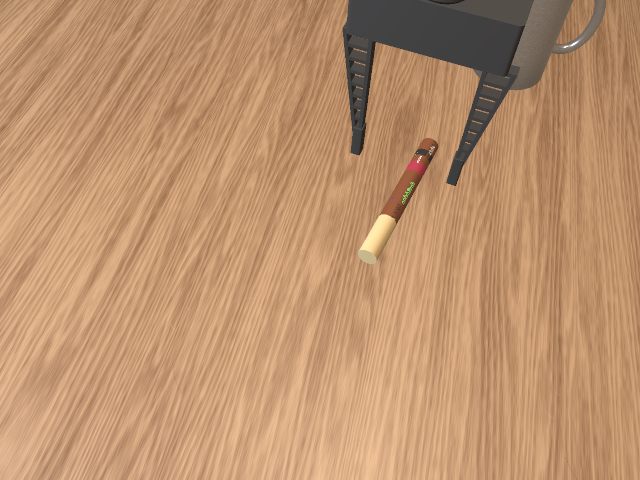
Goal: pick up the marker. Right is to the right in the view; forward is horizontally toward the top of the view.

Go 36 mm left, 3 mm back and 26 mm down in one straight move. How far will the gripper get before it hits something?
About 37 mm
